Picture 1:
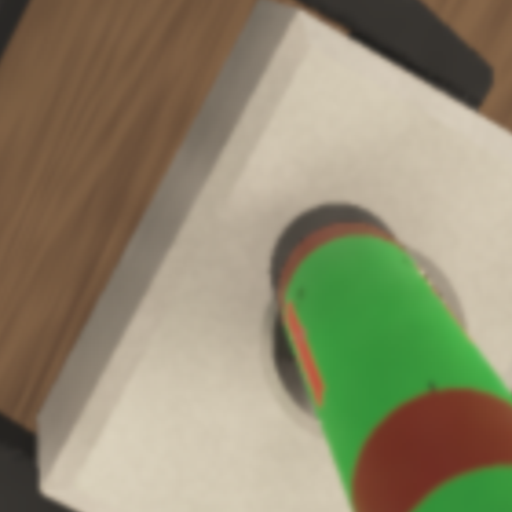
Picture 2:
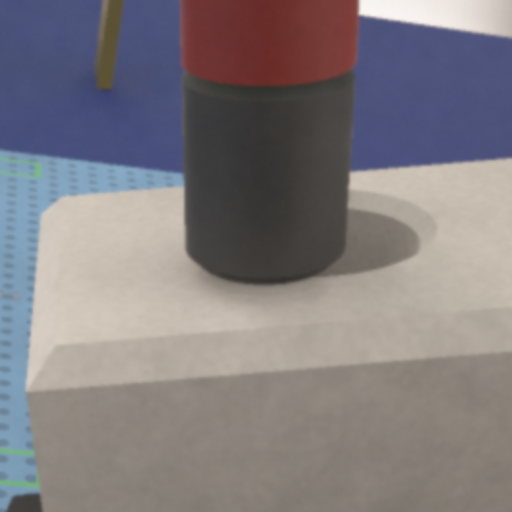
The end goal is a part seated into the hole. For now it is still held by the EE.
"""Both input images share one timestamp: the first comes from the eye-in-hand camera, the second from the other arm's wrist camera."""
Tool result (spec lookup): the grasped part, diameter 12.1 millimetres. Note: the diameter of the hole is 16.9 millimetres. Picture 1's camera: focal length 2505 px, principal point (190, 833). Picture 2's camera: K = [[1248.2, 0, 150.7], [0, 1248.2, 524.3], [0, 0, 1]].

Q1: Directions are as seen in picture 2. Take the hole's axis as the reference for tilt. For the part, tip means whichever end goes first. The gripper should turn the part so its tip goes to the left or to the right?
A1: So the tip goes to the right.
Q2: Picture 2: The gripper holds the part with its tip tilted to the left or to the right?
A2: The tip is tilted to the left.
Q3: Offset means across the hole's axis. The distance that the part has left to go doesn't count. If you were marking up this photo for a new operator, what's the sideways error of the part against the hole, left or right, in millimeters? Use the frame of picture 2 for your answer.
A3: Left, 3.9 mm
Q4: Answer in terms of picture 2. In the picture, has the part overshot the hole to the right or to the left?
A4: It has overshot to the left.
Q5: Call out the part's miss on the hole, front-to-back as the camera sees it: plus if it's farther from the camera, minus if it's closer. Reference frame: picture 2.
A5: -6.4 mm
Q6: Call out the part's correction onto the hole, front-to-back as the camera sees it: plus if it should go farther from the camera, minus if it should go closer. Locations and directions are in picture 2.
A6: +6.4 mm
